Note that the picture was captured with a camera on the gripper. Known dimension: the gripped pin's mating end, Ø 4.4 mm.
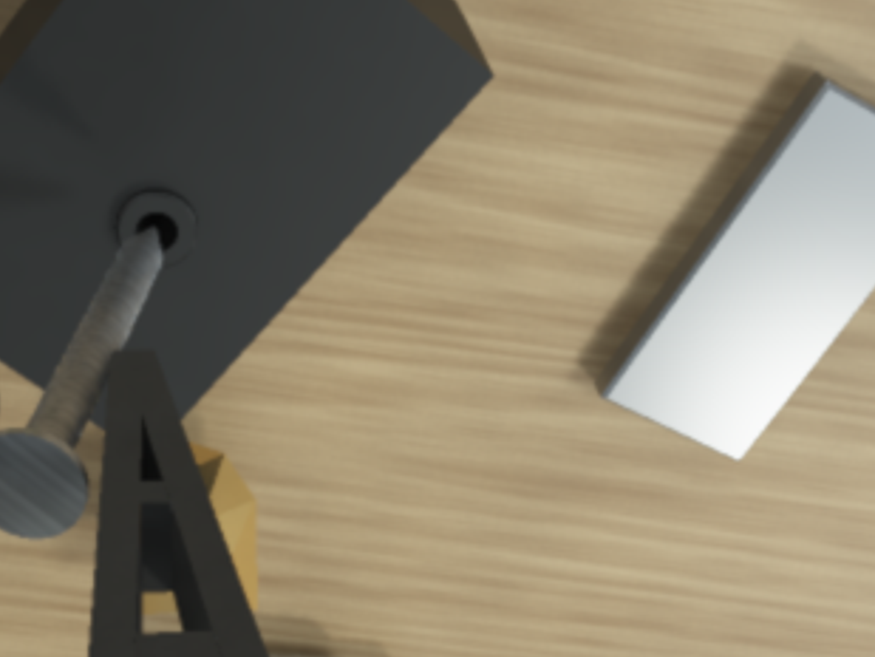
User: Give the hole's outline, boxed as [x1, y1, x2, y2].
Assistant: [135, 211, 178, 252]
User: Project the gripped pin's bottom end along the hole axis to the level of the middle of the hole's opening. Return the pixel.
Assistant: (153, 204)
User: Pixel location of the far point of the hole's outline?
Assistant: (156, 252)
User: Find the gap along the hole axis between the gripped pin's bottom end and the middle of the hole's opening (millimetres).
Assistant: 7.1 mm
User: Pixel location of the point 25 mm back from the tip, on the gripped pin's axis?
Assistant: (101, 335)
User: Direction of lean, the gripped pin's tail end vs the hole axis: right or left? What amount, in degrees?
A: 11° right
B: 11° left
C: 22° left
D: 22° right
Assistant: B
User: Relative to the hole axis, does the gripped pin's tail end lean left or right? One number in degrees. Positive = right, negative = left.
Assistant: -11
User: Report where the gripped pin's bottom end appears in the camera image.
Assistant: (153, 231)
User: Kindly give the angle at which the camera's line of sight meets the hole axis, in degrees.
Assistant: 24°
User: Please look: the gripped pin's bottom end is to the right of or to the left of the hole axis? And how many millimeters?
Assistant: Left, 0.4 mm
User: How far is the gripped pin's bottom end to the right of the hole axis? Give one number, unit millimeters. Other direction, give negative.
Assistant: -0.4
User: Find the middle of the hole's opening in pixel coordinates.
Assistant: (156, 232)
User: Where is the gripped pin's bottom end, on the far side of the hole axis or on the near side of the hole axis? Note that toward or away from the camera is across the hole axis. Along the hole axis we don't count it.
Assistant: Near side
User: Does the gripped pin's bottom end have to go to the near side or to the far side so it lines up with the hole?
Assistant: Far side
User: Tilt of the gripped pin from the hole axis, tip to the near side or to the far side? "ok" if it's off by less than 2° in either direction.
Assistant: ok
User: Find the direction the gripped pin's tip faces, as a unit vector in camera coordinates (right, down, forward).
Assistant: [0.14, -0.54, 0.83]
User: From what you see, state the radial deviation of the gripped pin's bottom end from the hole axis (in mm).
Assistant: 3.3 mm
